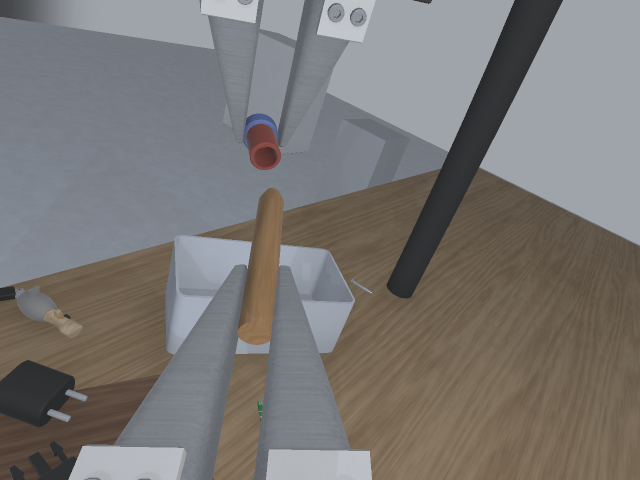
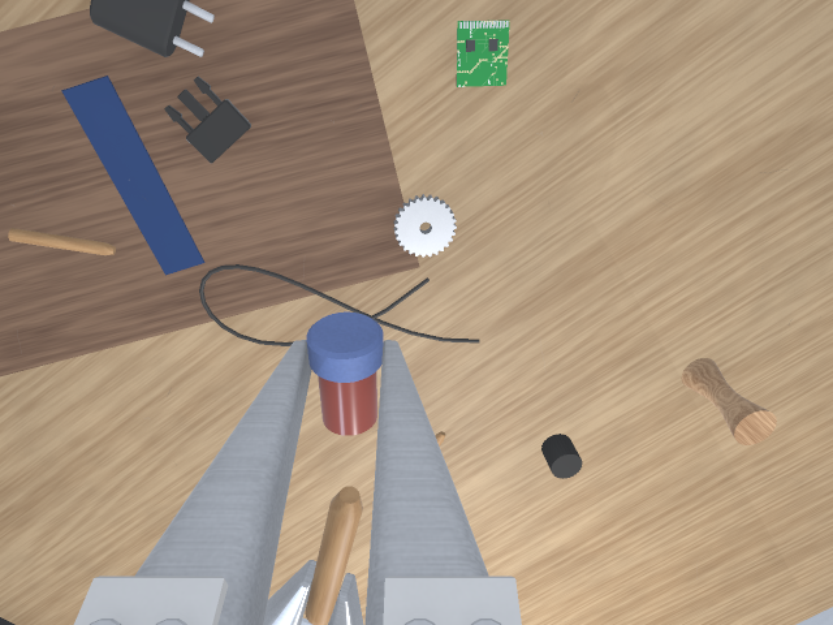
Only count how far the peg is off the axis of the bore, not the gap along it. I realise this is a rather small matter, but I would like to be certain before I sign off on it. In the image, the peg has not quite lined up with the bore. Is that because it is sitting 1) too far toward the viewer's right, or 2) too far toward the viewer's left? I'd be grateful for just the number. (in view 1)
2
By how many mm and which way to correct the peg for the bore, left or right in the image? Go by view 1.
0.9 mm right
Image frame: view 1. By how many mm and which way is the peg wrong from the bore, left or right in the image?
0.9 mm left
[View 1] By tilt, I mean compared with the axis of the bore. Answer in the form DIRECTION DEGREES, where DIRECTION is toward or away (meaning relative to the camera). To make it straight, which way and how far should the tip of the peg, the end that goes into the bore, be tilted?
toward 4
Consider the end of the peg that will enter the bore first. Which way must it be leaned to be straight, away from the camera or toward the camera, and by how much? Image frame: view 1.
Toward the camera, 4°
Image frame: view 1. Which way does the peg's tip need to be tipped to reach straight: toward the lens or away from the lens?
Toward the lens, by 4°.
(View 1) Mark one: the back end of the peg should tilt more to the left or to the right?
right
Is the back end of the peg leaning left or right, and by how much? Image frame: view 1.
Left, 11°
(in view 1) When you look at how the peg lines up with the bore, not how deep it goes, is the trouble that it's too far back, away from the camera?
No
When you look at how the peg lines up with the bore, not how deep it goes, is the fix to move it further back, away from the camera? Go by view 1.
Yes
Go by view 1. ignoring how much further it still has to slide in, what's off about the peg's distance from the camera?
it's too close
